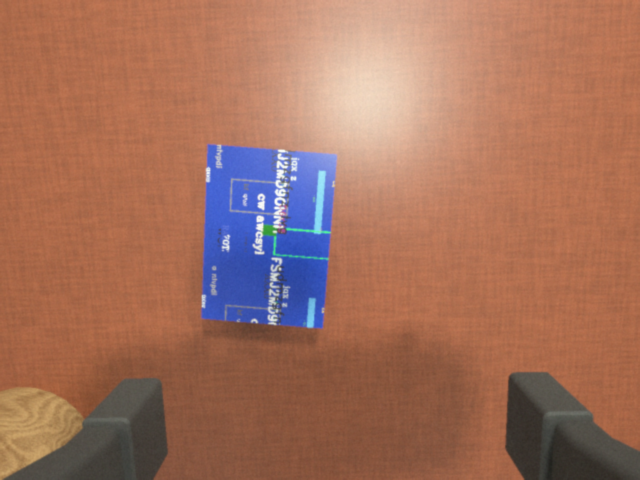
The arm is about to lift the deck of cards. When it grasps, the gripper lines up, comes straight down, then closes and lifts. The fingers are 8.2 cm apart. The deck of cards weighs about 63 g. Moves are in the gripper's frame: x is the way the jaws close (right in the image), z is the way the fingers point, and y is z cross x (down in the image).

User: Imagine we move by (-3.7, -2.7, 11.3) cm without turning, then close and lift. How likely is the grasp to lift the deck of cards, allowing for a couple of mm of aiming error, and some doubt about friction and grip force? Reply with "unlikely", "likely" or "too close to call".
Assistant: likely

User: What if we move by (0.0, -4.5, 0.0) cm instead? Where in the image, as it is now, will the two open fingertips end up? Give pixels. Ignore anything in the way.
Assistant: (148, 232) and (514, 224)

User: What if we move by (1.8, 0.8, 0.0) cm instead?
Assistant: (241, 448) and (581, 444)

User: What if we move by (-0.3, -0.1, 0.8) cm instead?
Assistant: (163, 395) and (480, 391)

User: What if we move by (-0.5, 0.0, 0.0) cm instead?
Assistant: (144, 417) and (483, 412)
